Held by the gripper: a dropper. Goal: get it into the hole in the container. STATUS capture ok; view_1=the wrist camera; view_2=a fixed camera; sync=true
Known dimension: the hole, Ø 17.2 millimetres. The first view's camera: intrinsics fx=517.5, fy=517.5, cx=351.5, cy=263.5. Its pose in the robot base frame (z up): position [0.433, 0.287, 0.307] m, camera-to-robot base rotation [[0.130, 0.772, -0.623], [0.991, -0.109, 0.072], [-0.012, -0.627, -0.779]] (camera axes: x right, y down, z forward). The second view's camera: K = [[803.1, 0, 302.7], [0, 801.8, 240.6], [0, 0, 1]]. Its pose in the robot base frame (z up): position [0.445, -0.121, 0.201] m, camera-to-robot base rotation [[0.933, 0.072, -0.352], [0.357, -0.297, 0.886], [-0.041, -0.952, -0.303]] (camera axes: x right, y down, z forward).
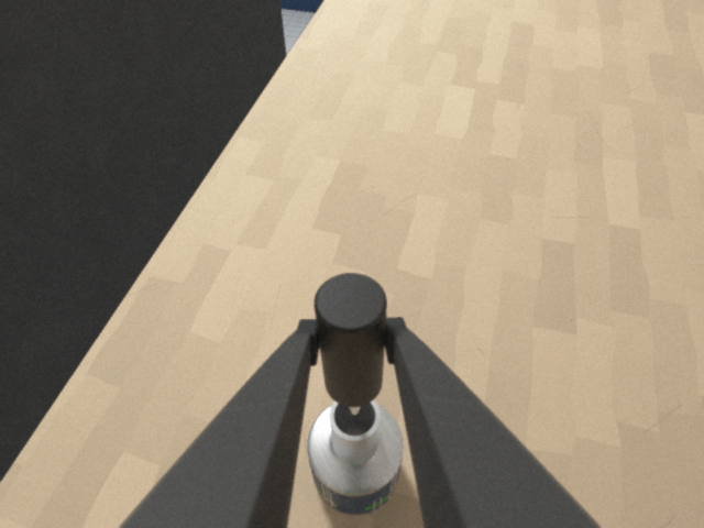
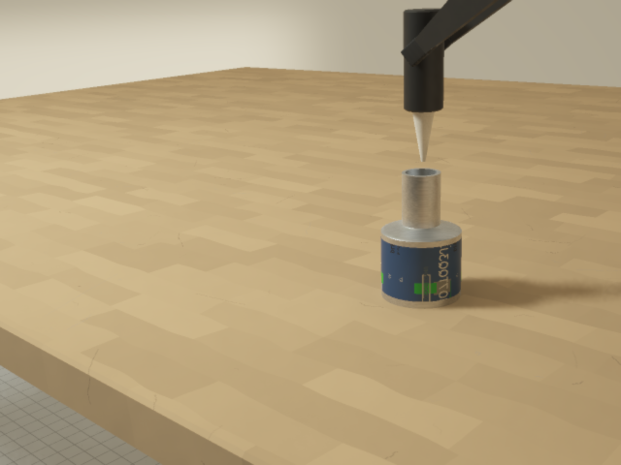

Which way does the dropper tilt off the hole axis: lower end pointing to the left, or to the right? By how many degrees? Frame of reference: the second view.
0°
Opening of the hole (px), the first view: (354, 415)
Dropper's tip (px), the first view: (354, 412)
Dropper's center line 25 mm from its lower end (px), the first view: (353, 384)
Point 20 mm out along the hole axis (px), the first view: (354, 394)
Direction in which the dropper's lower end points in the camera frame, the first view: [0.02, 0.63, 0.78]
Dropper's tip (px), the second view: (423, 161)
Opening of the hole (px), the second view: (421, 172)
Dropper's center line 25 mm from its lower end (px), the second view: (423, 114)
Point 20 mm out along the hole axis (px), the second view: (421, 135)
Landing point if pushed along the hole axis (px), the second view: (423, 172)
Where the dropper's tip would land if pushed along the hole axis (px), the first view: (355, 418)
